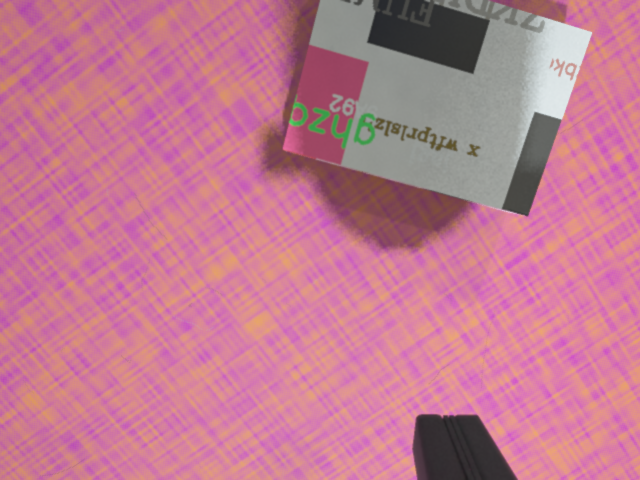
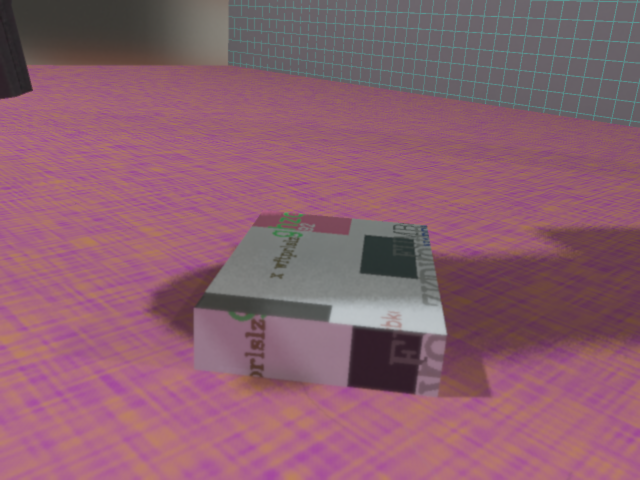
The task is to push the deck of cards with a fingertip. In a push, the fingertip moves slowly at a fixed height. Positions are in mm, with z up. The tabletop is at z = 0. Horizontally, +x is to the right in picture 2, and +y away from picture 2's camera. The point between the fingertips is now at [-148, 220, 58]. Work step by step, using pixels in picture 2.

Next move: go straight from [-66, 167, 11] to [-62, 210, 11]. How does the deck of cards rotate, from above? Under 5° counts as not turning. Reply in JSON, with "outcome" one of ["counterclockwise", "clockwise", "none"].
Center of mass: [331, 284]
Path: [304, 388] to [326, 300]
The line of the push goes through the center of mass.
That leaves almost no lever to turn it.
Answer: {"outcome": "none"}
